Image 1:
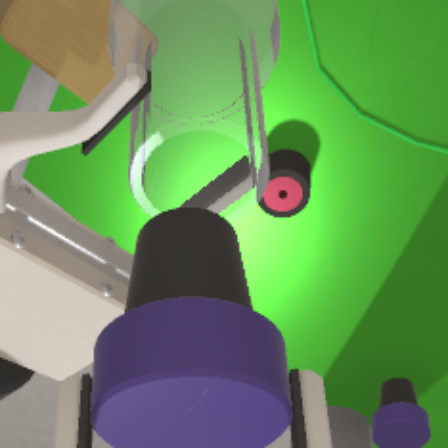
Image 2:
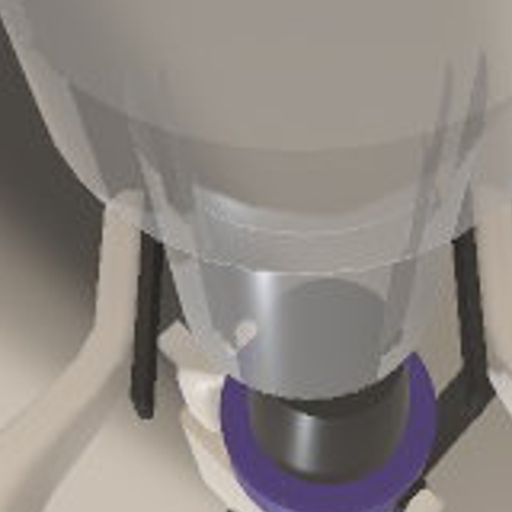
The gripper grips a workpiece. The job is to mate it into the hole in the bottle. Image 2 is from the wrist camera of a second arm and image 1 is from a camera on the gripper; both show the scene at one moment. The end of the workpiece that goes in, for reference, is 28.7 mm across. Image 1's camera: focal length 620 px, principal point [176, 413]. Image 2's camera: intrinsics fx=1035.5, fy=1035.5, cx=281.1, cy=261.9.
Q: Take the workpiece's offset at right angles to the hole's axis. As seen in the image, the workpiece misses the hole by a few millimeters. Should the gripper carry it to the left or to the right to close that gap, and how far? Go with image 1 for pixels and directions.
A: To the right, 3.3 mm

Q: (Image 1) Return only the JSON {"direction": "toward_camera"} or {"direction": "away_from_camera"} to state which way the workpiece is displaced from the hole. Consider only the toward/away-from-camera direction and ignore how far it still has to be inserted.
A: {"direction": "toward_camera"}
